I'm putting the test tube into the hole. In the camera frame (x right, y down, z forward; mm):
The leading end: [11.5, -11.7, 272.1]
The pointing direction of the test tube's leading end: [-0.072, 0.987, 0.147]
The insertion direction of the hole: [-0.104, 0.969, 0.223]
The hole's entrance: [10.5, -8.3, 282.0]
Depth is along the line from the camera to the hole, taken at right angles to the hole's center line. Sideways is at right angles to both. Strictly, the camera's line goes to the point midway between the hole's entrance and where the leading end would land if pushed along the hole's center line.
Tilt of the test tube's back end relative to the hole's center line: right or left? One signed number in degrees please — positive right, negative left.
-2.1

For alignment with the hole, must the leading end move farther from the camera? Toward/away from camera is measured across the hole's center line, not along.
Yes

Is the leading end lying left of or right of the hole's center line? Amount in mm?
Right, 0.9 mm
